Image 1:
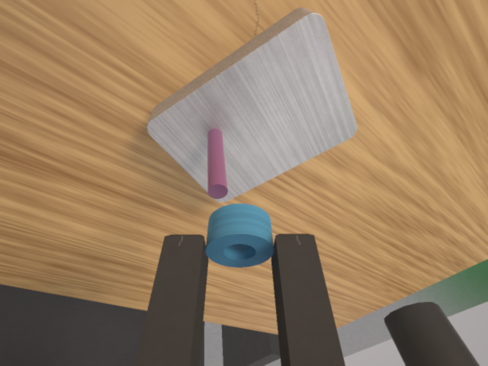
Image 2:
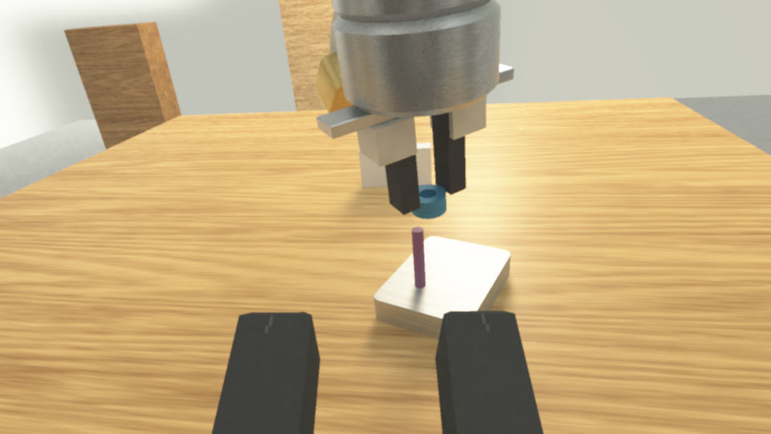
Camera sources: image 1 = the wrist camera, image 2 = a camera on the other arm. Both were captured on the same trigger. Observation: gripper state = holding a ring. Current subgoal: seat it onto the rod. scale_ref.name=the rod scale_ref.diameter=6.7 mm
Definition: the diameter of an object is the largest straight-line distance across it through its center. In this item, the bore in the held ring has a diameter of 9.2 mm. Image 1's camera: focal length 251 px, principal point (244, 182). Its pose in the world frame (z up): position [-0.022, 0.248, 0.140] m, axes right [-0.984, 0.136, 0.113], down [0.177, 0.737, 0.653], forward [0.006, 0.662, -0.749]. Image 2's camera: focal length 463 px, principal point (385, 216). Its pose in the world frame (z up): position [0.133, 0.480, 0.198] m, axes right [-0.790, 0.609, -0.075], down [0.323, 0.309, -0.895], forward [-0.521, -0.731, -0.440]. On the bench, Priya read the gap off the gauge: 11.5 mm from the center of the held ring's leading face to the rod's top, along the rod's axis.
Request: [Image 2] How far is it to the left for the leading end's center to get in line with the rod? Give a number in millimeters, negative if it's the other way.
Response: 6.8
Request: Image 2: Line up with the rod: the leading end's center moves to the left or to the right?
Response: left
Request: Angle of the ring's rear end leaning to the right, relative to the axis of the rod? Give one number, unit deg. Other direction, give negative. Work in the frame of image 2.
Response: -1.8
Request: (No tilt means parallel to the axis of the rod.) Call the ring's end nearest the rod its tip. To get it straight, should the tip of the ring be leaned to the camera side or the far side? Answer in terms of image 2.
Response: Lean it 7.6° to the camera side.
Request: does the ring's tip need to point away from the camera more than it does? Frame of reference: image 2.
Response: no
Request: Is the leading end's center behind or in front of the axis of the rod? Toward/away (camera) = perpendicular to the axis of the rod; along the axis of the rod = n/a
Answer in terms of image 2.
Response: behind
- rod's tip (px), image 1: (217, 191)
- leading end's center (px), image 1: (239, 222)
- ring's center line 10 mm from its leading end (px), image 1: (239, 251)
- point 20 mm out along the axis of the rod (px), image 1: (220, 241)
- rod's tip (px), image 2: (417, 229)
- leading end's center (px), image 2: (429, 209)
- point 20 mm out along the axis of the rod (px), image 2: (415, 196)
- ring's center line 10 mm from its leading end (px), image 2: (427, 193)
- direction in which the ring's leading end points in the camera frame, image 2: [0.11, 0.83, 0.55]
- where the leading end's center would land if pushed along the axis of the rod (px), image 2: (429, 228)
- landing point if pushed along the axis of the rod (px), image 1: (236, 196)
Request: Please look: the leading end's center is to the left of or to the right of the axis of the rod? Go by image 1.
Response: right
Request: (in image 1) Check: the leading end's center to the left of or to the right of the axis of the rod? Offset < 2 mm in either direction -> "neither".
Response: right
